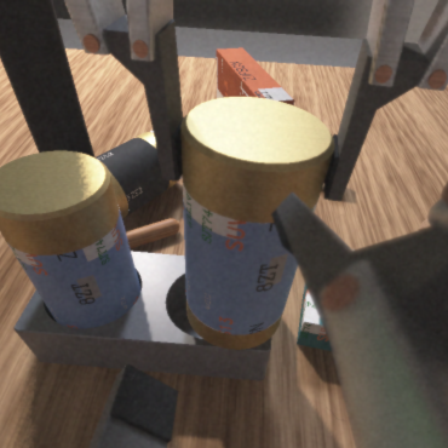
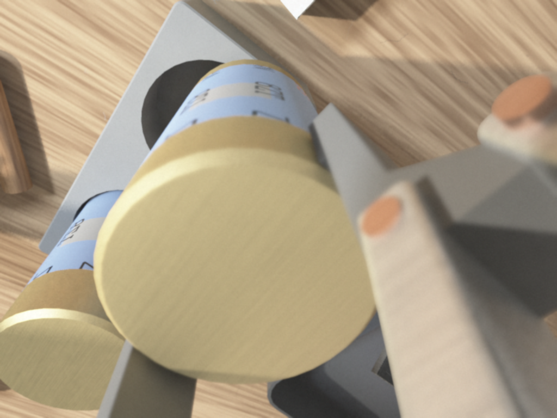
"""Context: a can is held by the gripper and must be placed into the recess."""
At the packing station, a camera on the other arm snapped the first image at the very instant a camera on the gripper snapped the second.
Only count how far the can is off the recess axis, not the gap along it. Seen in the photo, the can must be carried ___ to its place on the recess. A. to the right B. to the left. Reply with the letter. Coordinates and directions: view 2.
B

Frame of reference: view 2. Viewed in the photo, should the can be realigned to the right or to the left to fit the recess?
Left

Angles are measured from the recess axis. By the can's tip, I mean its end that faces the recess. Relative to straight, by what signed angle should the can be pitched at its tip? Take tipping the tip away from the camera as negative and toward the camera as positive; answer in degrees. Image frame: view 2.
+3°

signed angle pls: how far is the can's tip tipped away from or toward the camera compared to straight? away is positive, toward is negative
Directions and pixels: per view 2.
+3°

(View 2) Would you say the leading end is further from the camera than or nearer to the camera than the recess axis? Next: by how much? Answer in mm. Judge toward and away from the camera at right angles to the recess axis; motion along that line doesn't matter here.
nearer, 8.1 mm

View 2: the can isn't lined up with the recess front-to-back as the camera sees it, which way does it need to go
back, away from the camera
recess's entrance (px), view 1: [213, 299]
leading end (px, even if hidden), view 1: [234, 310]
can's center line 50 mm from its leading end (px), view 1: [242, 249]
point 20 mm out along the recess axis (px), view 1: [212, 278]
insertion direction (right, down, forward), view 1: [-0.05, 0.64, 0.76]
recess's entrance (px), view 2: [208, 128]
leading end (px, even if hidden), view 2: [249, 126]
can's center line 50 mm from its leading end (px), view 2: [248, 169]
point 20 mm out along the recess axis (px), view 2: [203, 145]
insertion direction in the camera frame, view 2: [-0.04, -0.52, 0.85]
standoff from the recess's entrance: 7.2 mm
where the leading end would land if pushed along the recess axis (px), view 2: [250, 121]
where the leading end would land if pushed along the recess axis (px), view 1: [233, 317]

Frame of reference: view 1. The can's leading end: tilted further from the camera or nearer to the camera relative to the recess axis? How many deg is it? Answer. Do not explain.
nearer, 1 deg
